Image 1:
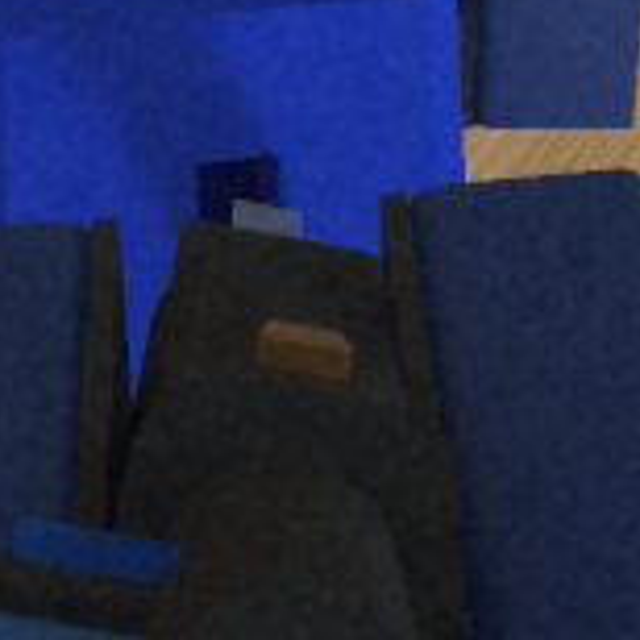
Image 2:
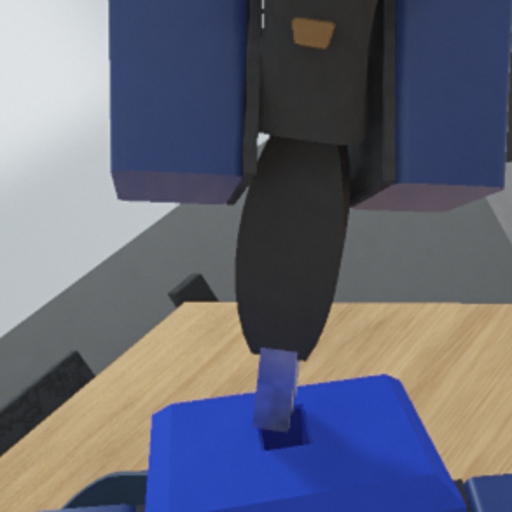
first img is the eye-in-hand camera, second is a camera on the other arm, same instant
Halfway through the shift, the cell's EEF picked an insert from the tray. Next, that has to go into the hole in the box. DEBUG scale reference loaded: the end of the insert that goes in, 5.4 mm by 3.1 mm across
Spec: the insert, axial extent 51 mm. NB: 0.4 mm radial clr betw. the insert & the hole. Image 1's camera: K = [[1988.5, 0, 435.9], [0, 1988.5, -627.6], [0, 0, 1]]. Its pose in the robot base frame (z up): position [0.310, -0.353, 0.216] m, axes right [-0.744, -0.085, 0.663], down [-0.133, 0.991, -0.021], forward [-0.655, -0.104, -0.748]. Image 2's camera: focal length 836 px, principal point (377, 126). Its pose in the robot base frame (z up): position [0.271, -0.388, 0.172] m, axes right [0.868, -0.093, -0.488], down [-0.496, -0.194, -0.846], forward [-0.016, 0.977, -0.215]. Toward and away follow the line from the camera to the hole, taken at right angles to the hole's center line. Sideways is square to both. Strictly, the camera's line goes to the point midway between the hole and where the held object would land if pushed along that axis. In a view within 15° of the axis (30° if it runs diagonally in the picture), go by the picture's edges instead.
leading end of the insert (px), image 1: (255, 263)
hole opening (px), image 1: (240, 227)
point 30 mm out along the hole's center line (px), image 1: (373, 531)
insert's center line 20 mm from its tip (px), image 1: (261, 383)
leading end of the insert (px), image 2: (274, 411)
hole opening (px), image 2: (283, 426)
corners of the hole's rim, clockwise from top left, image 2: (258, 411), (300, 405), (310, 442), (264, 449)
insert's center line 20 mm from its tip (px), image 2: (298, 205)
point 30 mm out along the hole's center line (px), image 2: (264, 87)
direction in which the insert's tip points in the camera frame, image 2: [-0.13, 0.95, 0.29]
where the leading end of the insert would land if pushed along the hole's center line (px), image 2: (275, 418)
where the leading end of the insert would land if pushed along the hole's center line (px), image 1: (253, 259)
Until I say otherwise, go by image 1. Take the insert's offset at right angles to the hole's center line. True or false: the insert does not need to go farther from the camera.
True
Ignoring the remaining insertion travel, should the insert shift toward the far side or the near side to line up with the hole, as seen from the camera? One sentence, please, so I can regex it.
It should shift toward the near side.
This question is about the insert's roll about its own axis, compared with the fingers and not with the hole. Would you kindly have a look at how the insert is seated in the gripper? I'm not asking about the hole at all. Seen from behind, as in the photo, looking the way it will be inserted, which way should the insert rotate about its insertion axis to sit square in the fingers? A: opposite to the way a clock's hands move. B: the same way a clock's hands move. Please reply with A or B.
A
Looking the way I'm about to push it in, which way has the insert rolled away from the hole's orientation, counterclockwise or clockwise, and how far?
Clockwise, 15°.
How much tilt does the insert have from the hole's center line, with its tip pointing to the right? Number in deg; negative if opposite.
4
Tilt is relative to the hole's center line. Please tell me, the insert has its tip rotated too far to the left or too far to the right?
Too far to the right.
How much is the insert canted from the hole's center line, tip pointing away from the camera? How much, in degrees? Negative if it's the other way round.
10
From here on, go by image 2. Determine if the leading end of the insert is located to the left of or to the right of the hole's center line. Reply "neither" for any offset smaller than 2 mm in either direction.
neither
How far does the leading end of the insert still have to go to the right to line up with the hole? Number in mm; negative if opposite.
0.7
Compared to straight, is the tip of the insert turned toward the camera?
No
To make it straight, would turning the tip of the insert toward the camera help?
Yes
